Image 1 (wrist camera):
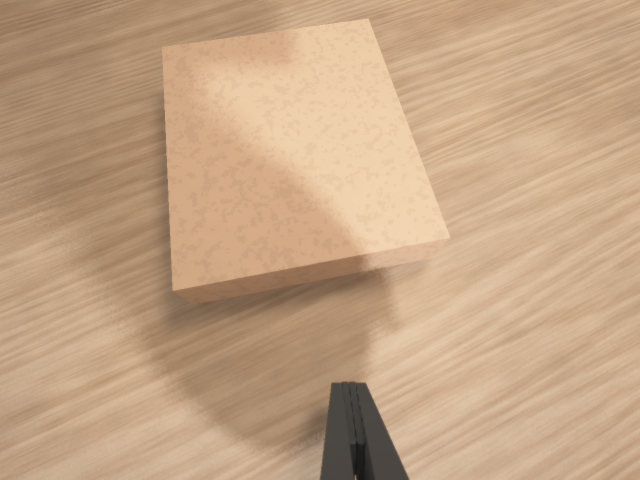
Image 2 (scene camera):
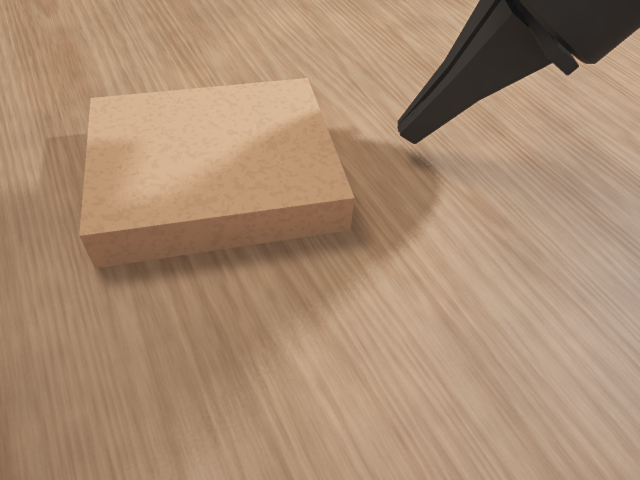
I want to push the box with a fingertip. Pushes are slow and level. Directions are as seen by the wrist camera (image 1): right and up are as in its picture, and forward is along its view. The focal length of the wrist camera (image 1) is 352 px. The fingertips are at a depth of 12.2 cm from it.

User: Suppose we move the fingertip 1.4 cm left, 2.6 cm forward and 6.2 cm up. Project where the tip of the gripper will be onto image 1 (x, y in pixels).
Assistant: (309, 220)

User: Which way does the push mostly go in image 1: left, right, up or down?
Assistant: up

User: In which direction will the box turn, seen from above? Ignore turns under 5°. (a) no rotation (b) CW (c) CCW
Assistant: a

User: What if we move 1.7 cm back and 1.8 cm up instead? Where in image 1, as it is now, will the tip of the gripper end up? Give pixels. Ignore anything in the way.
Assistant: (352, 362)
